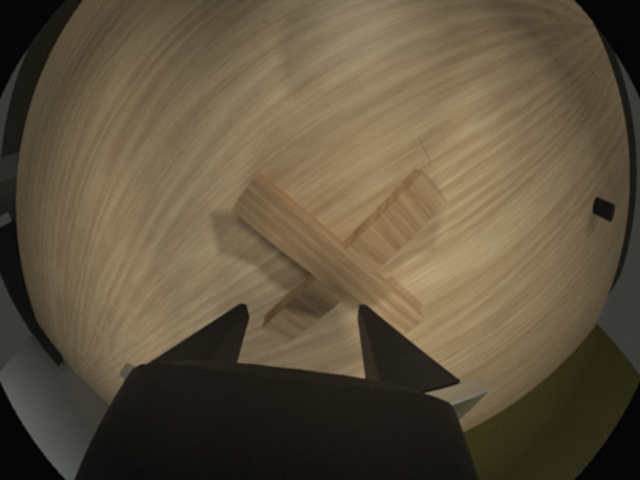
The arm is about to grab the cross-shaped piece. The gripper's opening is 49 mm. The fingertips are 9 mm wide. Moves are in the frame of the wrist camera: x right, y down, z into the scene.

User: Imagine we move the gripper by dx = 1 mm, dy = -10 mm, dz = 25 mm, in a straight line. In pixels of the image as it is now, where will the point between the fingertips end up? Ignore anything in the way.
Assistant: [306, 279]

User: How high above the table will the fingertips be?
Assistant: 4 mm

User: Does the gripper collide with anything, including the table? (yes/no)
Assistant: yes

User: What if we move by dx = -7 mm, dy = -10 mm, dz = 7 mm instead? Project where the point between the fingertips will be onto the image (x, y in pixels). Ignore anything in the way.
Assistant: [288, 287]

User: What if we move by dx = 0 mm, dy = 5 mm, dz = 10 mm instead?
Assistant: [303, 315]

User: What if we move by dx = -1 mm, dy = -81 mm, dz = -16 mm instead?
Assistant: [297, 113]

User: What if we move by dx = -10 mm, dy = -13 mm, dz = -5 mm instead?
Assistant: [276, 285]

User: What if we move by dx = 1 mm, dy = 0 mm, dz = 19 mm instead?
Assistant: [306, 300]

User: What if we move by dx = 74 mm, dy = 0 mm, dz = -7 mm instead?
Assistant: [462, 307]
